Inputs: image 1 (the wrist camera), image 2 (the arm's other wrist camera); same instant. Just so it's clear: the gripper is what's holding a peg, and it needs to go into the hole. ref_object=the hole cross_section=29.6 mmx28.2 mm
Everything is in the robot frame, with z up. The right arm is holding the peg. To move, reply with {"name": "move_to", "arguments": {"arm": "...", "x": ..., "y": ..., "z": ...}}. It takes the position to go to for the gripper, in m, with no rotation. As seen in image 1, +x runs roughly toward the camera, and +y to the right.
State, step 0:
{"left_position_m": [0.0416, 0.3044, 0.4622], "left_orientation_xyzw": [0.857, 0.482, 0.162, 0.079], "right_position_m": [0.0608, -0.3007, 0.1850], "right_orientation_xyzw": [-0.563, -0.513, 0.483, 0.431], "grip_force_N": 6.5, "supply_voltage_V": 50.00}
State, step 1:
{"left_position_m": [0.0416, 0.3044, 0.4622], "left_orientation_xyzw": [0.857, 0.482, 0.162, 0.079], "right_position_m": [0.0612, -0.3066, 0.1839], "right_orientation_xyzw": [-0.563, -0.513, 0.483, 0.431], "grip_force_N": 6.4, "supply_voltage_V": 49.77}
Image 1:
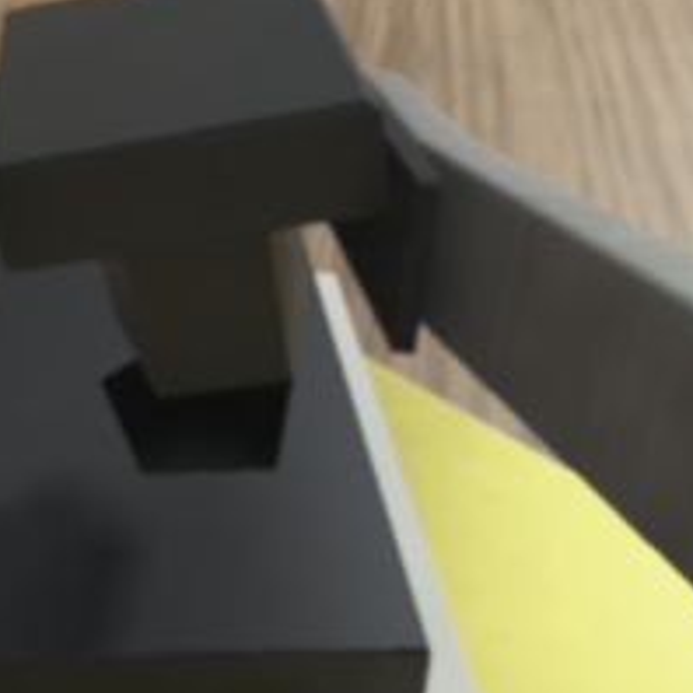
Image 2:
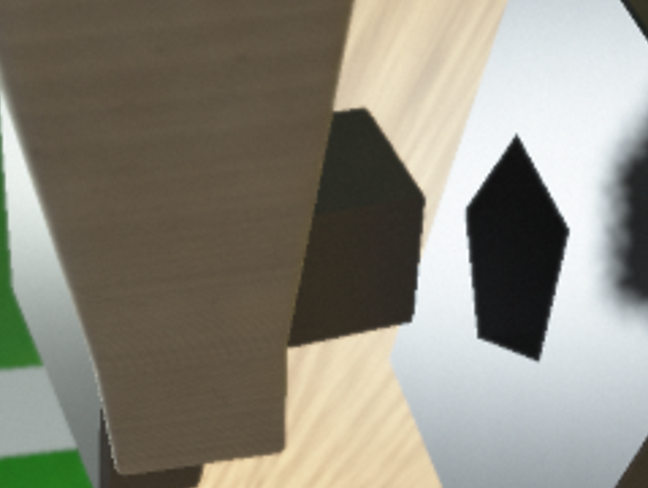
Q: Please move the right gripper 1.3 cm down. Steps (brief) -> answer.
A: Now at [0.0612, -0.3066, 0.1839]
Move by [0.0000, 0.0000, -0.0130]
x: 0.0612 + 0.0000 = 0.0612
y: -0.3066 + 0.0000 = -0.3066
z: 0.1839 - 0.0130 = 0.1709
So: {"name": "move_to", "arguments": {"arm": "right", "x": 0.0612, "y": -0.3066, "z": 0.1709}}
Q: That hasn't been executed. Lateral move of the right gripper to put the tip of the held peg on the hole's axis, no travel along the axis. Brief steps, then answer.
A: Now at [0.0612, -0.3066, 0.1839]
Move by [-0.0053, -0.0021, 0.0000]
x: 0.0612 - 0.0053 = 0.0559
y: -0.3066 - 0.0021 = -0.3087
z: 0.1839 + 0.0000 = 0.1839
So: {"name": "move_to", "arguments": {"arm": "right", "x": 0.0559, "y": -0.3087, "z": 0.1839}}
